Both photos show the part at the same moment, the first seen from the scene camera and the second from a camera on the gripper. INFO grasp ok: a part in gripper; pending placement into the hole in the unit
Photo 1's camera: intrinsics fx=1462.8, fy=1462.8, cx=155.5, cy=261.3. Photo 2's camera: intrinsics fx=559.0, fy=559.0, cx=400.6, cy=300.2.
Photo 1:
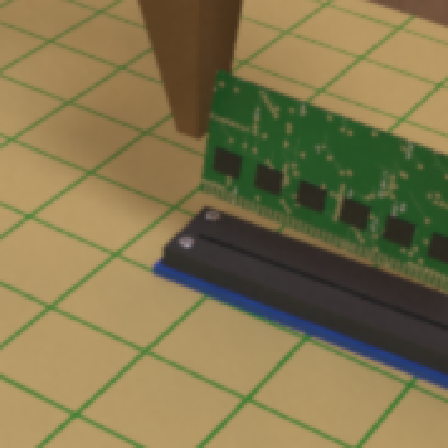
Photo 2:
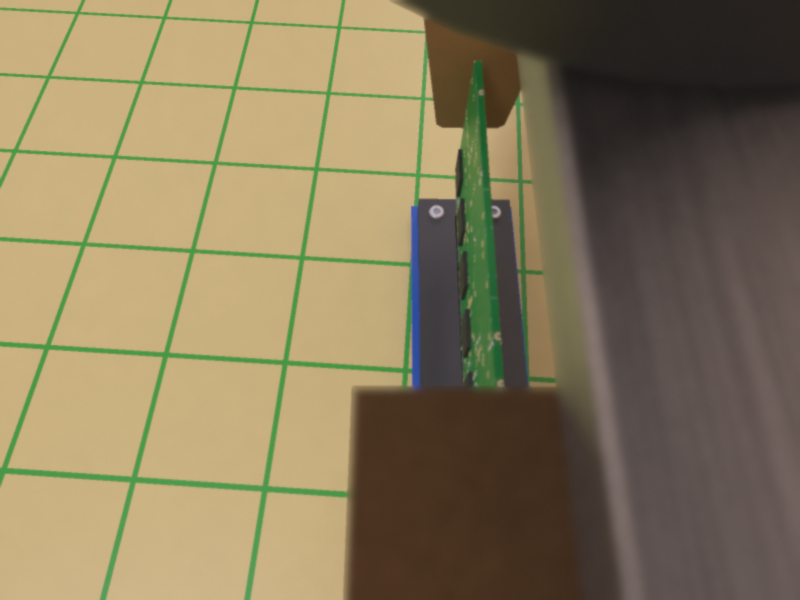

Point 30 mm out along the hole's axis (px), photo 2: [480, 302]

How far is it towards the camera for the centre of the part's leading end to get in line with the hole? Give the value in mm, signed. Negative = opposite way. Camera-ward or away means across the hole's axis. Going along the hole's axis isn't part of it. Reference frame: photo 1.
-2.0

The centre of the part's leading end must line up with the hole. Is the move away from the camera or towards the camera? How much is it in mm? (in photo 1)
2.0 mm away
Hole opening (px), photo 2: [465, 348]

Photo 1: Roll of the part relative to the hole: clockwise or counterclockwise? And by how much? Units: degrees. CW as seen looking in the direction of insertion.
0°
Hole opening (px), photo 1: [323, 281]

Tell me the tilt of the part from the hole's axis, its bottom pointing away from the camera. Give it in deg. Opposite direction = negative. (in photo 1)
1
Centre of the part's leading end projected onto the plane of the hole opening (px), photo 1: [320, 284]

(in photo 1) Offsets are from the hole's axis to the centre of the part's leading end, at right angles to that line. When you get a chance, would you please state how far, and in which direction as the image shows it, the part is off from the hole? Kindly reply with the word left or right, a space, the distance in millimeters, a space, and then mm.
left 0.8 mm

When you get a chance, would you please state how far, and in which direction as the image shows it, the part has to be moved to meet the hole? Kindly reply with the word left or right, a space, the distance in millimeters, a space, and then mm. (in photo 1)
right 0.8 mm
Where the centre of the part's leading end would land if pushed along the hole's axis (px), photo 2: [457, 348]
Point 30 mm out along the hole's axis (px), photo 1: [336, 199]
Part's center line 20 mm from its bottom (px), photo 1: [338, 186]
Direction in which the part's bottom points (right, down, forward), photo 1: [-0.10, 0.79, 0.60]
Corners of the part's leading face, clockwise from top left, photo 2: [455, 185], [460, 185], [475, 502], [467, 502]
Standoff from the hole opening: 16.1 mm
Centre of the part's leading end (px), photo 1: [327, 241]
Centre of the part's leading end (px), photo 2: [463, 326]
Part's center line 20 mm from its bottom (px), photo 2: [474, 294]

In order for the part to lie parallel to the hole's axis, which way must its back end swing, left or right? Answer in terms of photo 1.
Left

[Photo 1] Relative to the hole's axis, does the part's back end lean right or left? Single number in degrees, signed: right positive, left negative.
2
